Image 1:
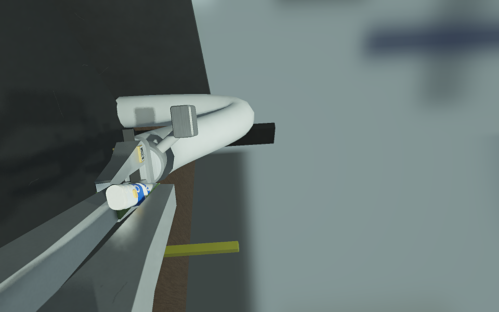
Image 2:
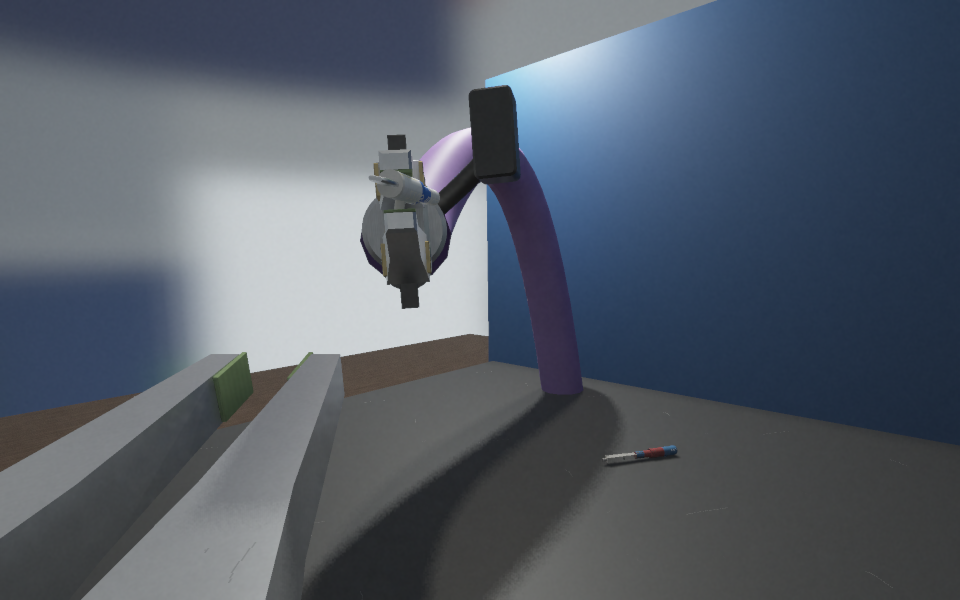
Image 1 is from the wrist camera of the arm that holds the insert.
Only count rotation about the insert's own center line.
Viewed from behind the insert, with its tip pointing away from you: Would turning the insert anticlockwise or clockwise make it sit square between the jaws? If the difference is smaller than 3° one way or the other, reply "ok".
Clockwise
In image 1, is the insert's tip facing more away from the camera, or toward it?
Away
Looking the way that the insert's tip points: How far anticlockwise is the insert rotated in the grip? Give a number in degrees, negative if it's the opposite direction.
16
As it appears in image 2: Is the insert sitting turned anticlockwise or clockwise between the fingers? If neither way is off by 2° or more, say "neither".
Clockwise
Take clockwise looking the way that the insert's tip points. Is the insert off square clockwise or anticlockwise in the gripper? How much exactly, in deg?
16° anticlockwise
